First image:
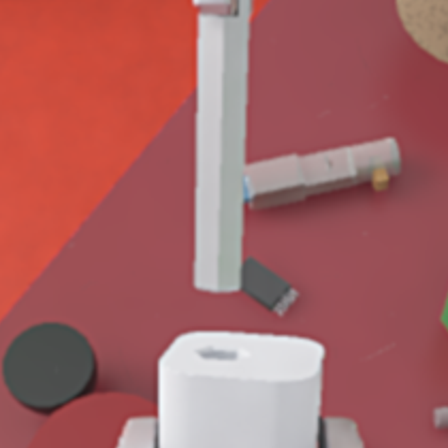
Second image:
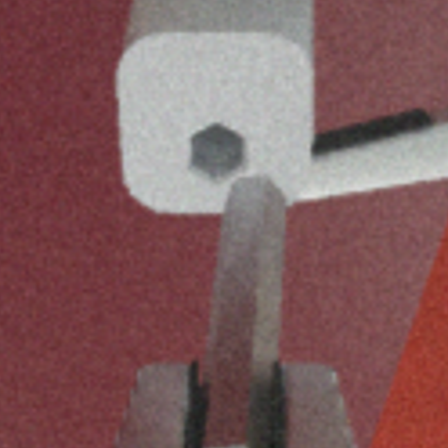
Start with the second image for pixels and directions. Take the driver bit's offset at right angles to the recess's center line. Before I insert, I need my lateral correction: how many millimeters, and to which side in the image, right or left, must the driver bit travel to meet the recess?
5.2 mm, left
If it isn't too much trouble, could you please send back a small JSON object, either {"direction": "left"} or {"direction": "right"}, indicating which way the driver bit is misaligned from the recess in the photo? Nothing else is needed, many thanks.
{"direction": "right"}
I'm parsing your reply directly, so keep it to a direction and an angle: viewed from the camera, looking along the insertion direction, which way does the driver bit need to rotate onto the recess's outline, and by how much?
counterclockwise 21°
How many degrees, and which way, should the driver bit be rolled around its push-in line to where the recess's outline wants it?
21° counterclockwise.
